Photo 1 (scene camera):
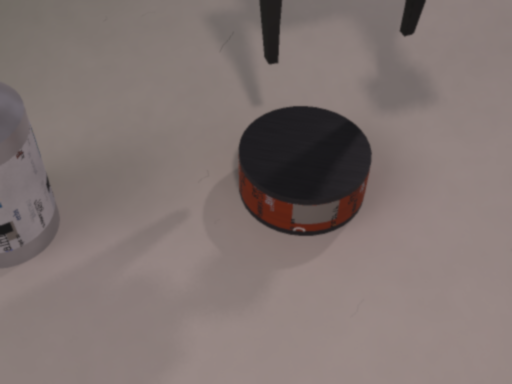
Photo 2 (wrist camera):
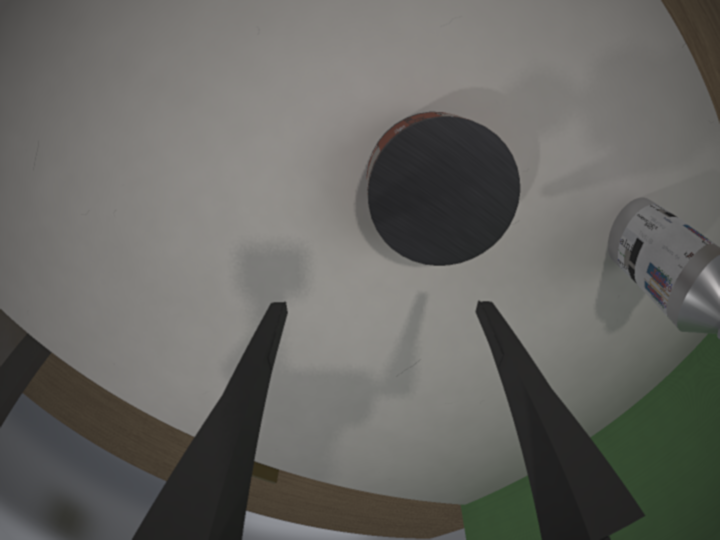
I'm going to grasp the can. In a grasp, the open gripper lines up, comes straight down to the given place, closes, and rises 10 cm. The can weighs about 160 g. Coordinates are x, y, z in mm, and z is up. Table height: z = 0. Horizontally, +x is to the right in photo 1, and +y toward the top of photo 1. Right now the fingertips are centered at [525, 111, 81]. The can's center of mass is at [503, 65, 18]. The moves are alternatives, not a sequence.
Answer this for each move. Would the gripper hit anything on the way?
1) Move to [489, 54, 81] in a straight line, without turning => No
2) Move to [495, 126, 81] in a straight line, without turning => No
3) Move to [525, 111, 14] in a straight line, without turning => Yes
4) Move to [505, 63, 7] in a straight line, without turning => Yes
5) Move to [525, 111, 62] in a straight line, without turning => No
